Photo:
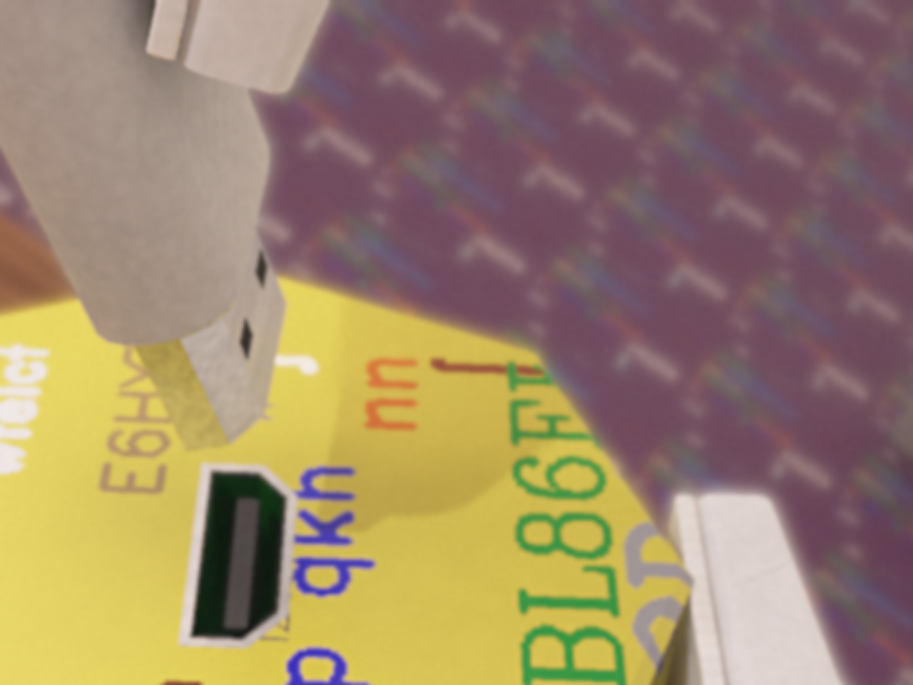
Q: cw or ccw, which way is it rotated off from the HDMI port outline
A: cw
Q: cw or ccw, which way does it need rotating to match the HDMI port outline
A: ccw
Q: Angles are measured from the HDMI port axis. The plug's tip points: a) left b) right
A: b
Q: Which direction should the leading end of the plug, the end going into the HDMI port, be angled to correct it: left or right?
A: left
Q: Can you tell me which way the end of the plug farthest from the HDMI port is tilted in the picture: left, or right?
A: Left
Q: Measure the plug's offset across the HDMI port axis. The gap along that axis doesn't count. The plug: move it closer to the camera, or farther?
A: Closer
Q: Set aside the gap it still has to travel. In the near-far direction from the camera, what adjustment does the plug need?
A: Move it nearer the camera.
